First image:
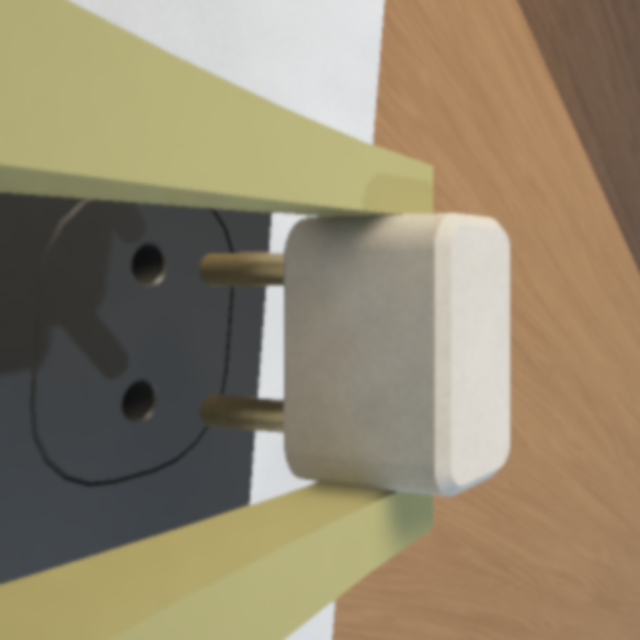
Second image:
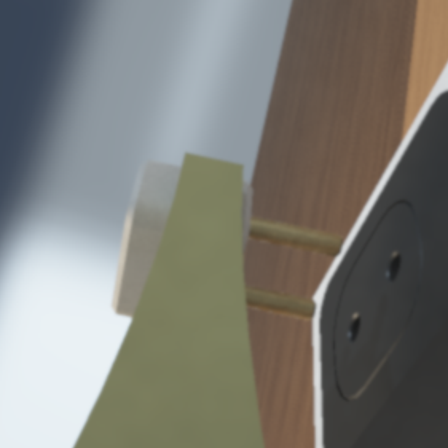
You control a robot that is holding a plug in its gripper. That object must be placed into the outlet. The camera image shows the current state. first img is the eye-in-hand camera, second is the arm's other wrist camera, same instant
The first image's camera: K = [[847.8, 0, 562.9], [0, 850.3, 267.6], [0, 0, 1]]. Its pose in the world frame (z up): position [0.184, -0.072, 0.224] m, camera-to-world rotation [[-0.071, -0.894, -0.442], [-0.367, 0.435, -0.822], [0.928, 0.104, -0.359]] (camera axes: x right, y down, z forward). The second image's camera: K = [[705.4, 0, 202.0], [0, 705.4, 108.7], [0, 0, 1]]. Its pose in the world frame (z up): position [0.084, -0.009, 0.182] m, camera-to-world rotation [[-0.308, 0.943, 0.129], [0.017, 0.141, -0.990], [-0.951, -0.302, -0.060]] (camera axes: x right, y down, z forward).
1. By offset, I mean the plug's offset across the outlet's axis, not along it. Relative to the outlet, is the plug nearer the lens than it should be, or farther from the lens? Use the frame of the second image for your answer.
Farther

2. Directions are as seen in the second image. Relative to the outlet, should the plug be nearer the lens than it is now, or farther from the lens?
Nearer

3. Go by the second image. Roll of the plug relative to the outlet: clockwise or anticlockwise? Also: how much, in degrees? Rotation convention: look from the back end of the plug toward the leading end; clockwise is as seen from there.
clockwise, 1 degree
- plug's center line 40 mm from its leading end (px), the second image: (133,238)
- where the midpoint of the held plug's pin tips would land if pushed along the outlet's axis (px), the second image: (371,293)

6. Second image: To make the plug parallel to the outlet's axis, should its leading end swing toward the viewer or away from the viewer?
away
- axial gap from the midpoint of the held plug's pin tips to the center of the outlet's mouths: 10 mm
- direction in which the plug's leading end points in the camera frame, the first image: [-0.93, 0.00, 0.38]
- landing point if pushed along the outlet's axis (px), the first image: (154,330)
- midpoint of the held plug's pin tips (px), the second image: (326,279)
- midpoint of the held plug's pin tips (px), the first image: (208,339)
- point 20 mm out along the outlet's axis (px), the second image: (279,269)
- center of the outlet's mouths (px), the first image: (145,332)

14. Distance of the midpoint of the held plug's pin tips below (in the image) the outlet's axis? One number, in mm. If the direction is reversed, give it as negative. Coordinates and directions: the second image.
-1
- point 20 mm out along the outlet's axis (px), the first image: (260,353)
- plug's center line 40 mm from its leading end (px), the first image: (469,350)
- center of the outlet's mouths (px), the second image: (373,298)

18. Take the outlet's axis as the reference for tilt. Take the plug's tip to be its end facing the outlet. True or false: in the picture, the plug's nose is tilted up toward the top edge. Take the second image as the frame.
True

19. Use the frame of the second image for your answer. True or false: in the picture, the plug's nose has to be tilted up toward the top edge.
False

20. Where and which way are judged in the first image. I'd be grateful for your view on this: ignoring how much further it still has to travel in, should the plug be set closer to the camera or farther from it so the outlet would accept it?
closer
